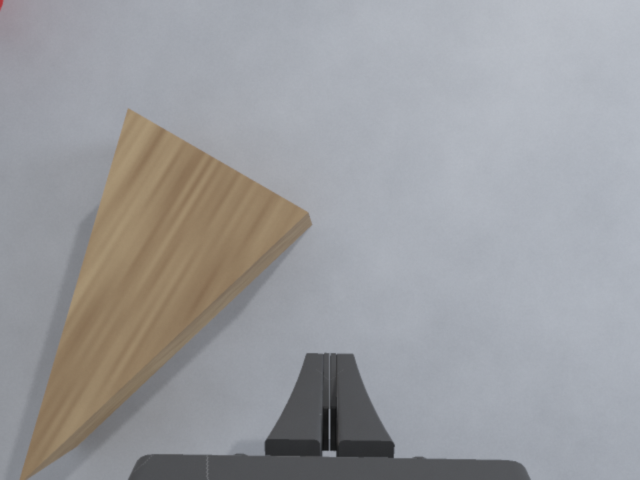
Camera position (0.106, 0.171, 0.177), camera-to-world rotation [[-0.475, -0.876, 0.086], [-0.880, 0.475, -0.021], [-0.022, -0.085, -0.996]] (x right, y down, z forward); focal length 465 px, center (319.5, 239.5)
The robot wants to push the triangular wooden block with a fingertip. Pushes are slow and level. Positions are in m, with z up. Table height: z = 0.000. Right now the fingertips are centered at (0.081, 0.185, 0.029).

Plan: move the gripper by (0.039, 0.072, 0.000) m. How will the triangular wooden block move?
It slides, and turns clockwise by about 20° (seen from above).

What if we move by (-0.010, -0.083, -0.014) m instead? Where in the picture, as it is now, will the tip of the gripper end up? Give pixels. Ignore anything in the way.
(557, 275)

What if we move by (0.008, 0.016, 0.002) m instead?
(271, 376)

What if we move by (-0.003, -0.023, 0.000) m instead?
(399, 345)
